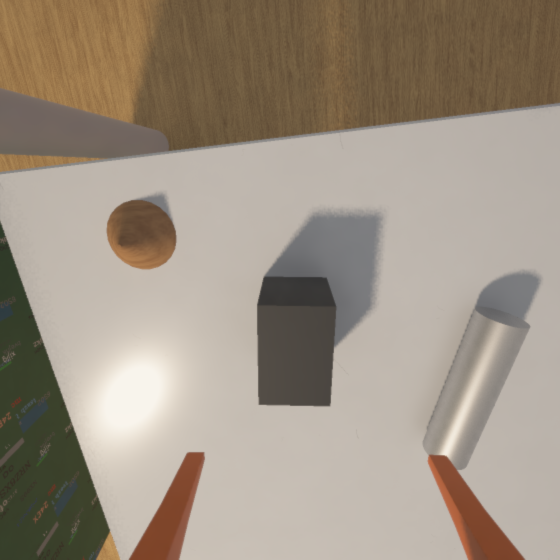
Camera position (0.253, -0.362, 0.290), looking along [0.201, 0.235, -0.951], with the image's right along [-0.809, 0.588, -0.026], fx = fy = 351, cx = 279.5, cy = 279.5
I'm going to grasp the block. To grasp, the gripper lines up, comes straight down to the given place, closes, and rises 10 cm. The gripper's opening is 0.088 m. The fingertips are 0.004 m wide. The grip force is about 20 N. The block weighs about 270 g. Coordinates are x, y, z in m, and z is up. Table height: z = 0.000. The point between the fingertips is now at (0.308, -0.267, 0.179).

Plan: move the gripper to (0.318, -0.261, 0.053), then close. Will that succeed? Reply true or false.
true
